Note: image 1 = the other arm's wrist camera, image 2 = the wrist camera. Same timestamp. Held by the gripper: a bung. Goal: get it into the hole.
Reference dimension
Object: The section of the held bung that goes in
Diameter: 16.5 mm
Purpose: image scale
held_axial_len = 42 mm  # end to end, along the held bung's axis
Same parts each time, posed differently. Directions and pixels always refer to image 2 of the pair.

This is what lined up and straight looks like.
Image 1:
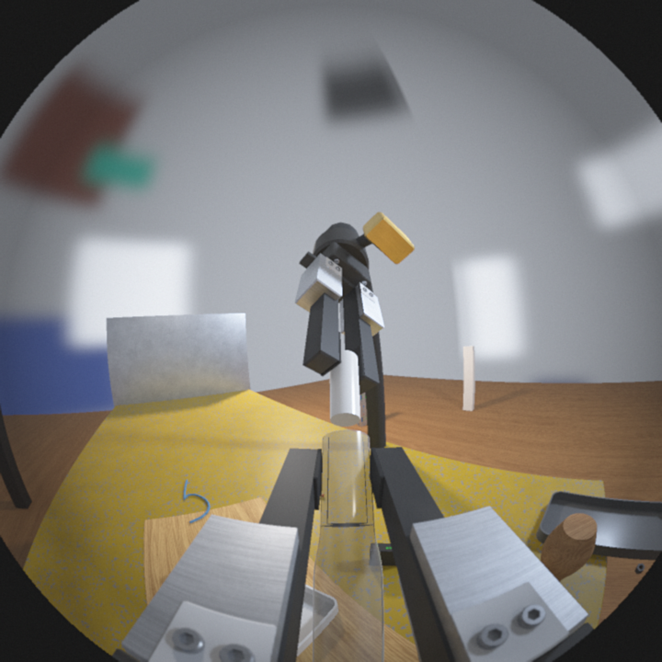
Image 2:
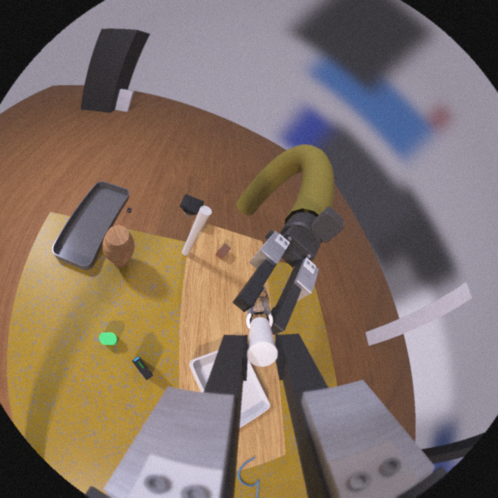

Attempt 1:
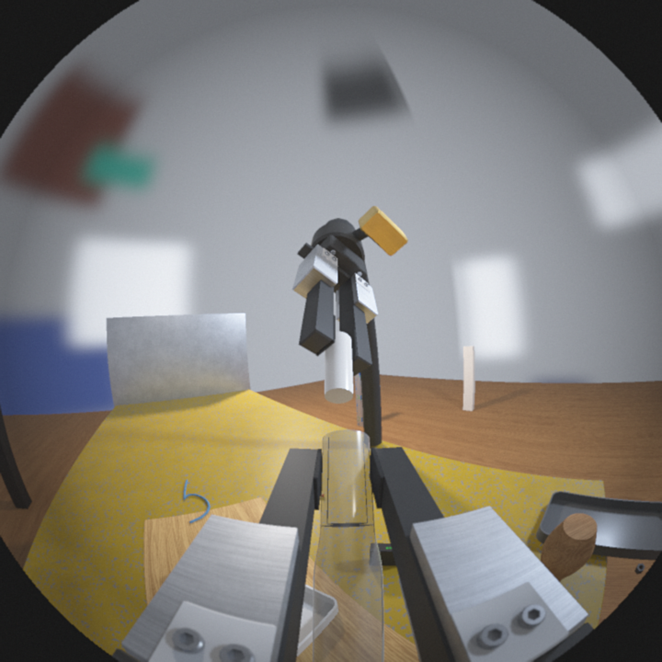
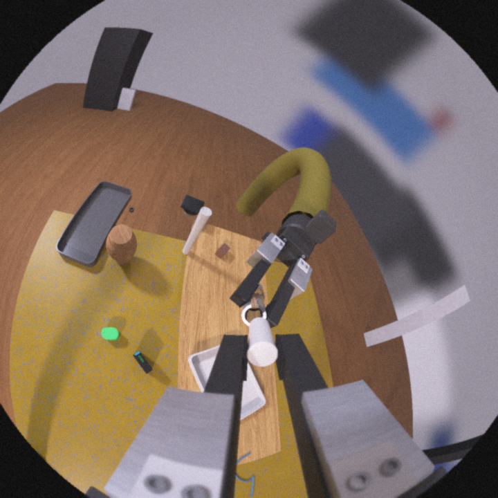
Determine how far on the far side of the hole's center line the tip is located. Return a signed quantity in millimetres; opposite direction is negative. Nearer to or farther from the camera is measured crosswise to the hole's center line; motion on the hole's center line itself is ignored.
0.3
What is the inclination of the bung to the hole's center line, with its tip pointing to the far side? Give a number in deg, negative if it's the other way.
0
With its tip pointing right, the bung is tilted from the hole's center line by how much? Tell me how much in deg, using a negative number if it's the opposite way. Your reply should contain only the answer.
-1
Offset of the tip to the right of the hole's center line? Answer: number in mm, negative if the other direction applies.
4.2
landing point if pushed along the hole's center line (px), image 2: (258, 315)
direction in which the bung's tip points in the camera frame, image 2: [-0.01, -0.01, 1.00]
